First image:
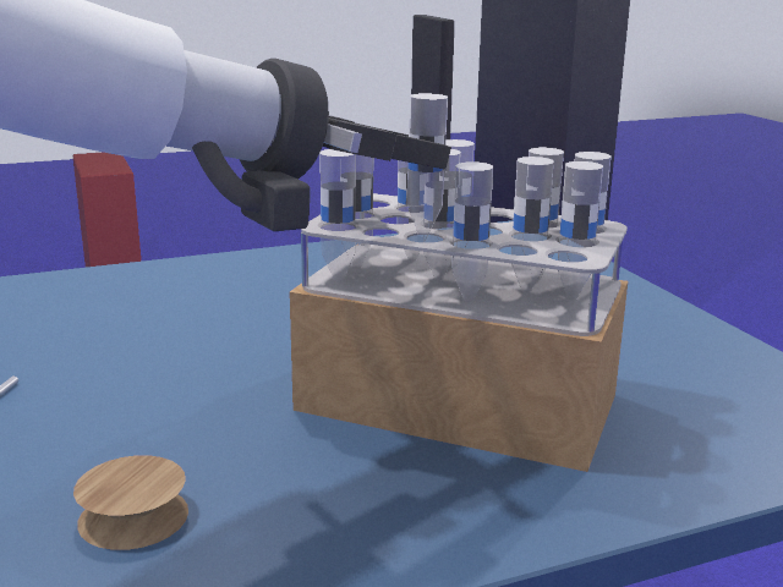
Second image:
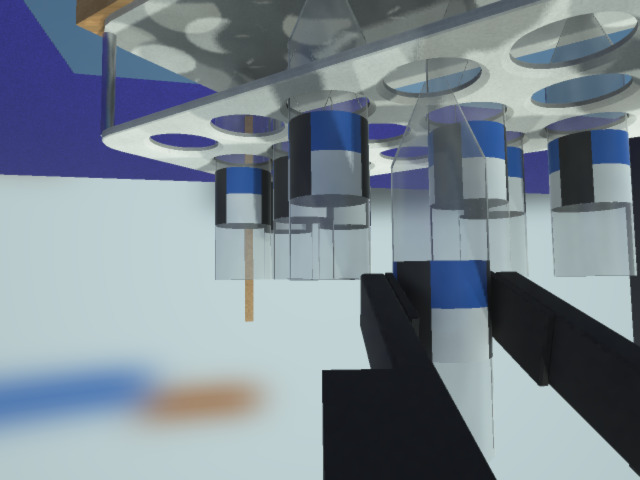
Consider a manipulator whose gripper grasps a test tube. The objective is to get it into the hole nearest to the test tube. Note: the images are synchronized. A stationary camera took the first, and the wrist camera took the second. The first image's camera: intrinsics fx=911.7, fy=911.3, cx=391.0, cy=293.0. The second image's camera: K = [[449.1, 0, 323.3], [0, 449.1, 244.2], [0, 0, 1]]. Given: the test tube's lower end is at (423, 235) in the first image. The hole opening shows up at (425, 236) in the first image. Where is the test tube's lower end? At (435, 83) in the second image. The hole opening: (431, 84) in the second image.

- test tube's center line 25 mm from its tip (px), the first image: (424, 201)
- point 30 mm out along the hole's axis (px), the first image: (426, 195)
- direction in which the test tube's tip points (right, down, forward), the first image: [-0.03, 0.94, 0.35]
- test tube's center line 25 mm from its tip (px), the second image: (437, 173)
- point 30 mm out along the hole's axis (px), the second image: (434, 191)
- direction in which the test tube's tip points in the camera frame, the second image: [-0.01, -1.00, 0.05]
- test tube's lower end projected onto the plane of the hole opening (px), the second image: (435, 82)
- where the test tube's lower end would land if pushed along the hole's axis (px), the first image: (423, 236)
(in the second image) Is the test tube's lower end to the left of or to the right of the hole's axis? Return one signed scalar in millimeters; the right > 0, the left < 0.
+1.1
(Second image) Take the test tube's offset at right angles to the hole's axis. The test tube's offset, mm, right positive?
1.1 mm
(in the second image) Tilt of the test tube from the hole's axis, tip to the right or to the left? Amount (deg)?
0°
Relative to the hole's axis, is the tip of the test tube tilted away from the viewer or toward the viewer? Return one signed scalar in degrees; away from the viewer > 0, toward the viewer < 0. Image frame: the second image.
-1
